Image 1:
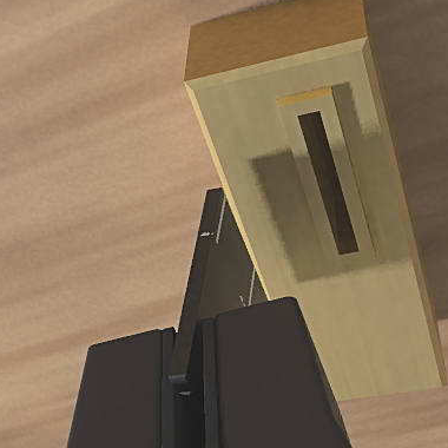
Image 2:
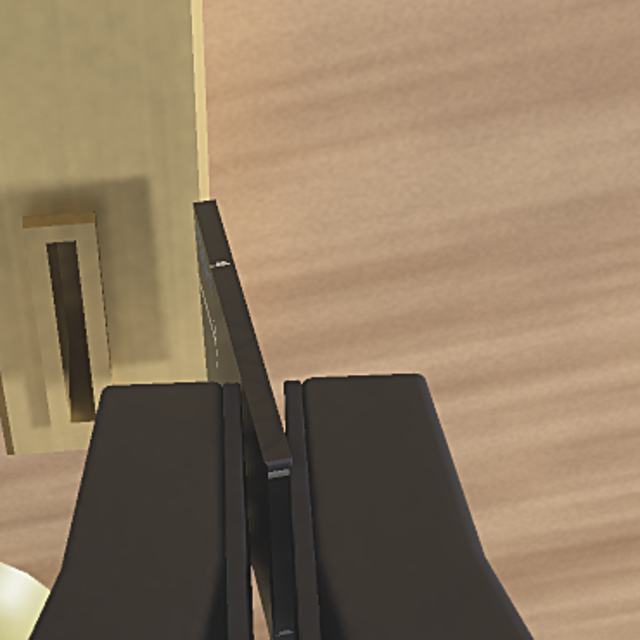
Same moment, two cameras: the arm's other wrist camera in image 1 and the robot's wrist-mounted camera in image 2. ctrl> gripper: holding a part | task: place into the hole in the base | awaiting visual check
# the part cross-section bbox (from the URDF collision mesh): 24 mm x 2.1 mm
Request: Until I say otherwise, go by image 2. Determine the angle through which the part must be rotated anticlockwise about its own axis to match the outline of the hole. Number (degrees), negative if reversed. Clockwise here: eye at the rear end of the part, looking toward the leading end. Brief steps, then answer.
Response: Across its leading end, its midline runs from x=200, y=299 to x=221, y=295
Matched to the hole, that would run from x=200, y=299 to x=221, y=296
So it's rolled about 1° anticlockwise
Final answer: -1
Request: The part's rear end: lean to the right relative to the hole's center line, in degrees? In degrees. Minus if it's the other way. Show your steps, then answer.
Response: Leading end at x=211, y=297
30 mm back along its center line: x=277, y=543
If it were straight, that would be at x=243, y=547
The difference has a component of 33.9 px to the right
At about 12.53 px/mm, that's 33.9 / 12.53 = 2.7 mm
Its rear end leans asin(2.7 / 30) = 5° that way, so its leading end points to the left
Final answer: 5
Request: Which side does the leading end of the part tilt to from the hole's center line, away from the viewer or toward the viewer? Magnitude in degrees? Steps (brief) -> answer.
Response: Leading end at x=211, y=297
30 mm back along its center line: x=277, y=543
If it were straight, that would be at x=243, y=547
The difference has a component of 0.0 px toward the viewer
At about 7.98 px/mm, that's 0.0 / 7.98 = 0.0 mm
Its rear end leans asin(0.0 / 30) = 0° that way
Final answer: 0°
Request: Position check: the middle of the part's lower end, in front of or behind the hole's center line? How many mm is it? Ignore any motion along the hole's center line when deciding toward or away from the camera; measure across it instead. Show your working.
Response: Image 2: leading end at x=211, y=297, hole at x=72, y=336
Image 1: leading end at x=241, y=252, hole at x=329, y=187
Let g be the gap along the axis, d the offset away from image 2's camera, and s the offset to the right in image 2
s ≈ 13.8 mm
In image 2 it looks -3.5 mm out along the axis: 0.68 g + 0.73 d - 0.05 s = -3.5
In image 1 it looks 8.1 mm out along the axis: 0.63 g - 0.77 d + 0.12 s = 8.1
Solving: g = 2.6 mm, d = -6.3 mm
Final answer: In front, 6.3 mm
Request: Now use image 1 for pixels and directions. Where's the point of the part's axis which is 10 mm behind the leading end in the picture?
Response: x=233, y=304
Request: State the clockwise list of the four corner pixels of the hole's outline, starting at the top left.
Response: x=297, y=115, x=319, y=110, x=359, y=251, x=339, y=255
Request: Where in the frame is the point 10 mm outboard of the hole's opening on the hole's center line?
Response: x=333, y=236
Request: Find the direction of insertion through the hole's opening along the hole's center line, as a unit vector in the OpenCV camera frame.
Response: [0.10, -0.65, 0.76]
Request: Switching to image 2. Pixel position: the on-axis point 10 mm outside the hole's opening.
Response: x=73, y=409
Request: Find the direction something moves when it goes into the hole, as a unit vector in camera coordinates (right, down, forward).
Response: [-0.05, -0.62, 0.78]
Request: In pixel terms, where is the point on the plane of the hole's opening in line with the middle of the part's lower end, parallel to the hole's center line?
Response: x=208, y=279
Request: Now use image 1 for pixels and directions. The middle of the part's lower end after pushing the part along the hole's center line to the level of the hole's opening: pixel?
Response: x=241, y=239
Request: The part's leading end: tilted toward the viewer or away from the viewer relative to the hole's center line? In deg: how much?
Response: Toward, 1°
